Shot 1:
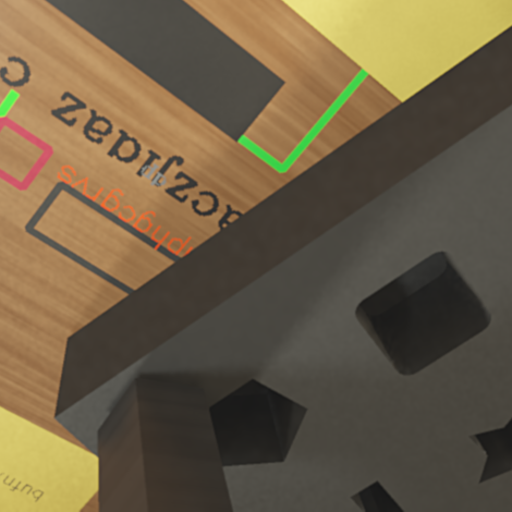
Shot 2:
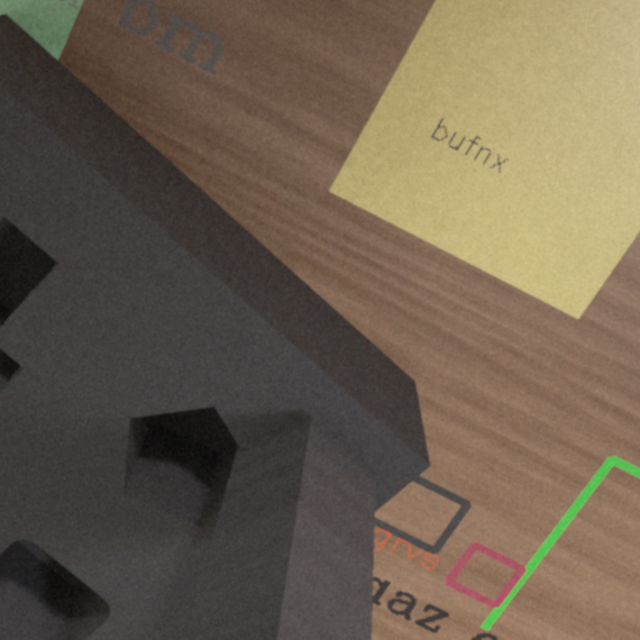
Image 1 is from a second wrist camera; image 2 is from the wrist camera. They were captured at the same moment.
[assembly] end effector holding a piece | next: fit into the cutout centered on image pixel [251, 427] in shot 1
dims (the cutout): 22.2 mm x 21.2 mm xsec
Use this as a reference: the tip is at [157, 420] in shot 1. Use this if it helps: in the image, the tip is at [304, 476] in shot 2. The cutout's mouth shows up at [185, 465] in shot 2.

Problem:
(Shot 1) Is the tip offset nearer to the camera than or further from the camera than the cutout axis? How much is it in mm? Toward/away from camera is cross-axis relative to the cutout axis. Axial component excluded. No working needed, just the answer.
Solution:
Nearer, 5.7 mm
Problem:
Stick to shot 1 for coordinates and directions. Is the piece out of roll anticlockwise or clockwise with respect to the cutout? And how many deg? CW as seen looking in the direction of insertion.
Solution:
Anticlockwise, 19°
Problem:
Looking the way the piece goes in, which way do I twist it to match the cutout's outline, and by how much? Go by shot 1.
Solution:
Clockwise, 19°
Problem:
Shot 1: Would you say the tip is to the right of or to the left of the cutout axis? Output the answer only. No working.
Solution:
Left
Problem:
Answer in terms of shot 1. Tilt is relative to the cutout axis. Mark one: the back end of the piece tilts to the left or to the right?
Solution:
right
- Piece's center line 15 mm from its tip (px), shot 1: [164, 474]
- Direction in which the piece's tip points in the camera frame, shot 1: [-0.17, -0.37, 0.91]
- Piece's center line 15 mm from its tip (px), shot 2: [294, 540]
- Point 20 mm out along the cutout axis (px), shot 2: [161, 546]
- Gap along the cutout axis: 0.8 mm
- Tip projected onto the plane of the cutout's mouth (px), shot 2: [304, 472]
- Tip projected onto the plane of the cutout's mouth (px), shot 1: [157, 417]
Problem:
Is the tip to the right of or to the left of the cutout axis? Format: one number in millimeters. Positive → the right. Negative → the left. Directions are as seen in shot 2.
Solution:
18.7
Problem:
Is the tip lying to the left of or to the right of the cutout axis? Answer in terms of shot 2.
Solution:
Right
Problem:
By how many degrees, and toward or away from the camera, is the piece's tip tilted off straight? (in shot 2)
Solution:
3 degrees, toward the camera.
